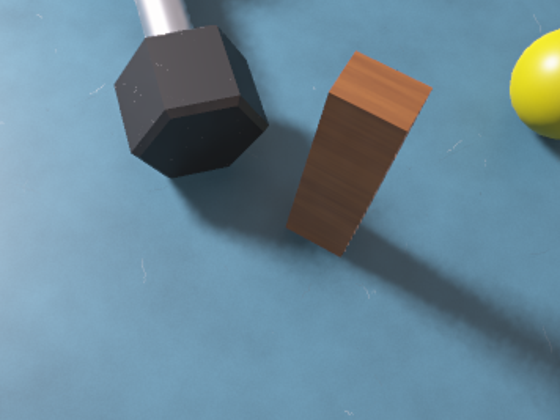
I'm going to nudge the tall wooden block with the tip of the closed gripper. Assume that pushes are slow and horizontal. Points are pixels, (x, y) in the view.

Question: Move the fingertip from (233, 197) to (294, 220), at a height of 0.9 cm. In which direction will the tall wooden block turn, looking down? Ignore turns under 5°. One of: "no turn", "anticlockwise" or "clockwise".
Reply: anticlockwise
